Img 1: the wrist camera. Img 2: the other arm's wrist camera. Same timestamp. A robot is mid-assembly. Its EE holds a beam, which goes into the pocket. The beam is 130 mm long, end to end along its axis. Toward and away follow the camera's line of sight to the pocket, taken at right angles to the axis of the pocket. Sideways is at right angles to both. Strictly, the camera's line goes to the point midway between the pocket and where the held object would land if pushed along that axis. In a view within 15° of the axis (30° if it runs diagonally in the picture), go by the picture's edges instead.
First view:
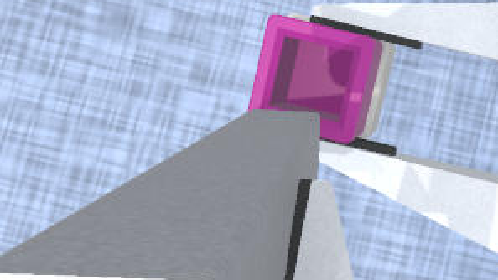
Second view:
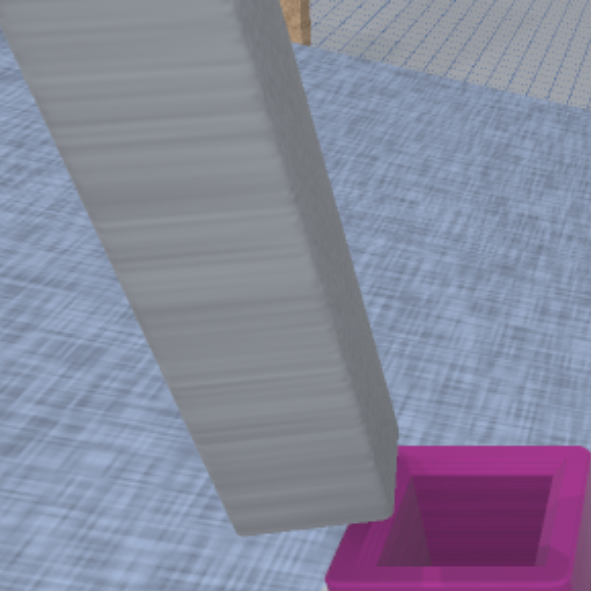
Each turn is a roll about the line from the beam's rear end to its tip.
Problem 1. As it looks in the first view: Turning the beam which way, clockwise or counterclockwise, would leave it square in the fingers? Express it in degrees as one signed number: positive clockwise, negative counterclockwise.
-3
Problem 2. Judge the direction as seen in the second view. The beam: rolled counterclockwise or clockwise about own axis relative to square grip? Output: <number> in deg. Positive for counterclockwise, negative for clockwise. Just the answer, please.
-3
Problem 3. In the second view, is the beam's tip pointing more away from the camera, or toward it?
Away
